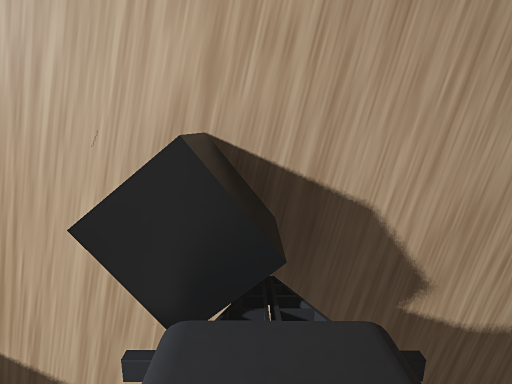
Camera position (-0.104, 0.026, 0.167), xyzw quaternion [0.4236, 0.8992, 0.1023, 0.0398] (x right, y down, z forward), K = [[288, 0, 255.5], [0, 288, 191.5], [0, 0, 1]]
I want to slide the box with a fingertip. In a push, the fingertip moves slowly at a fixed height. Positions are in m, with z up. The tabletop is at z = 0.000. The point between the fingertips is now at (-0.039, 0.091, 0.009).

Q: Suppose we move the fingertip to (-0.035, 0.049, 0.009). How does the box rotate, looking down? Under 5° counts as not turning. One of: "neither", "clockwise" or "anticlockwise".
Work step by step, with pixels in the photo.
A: The push goes from (266, 283) to (207, 247).
In the photo, it goes mostly left.
The center of mass is at (193, 222). Projected to the push's height, it's at (200, 210).
The push's line passes below the center of mass.
Pushing left, below the center of mass, turns it clockwise.
Answer: clockwise
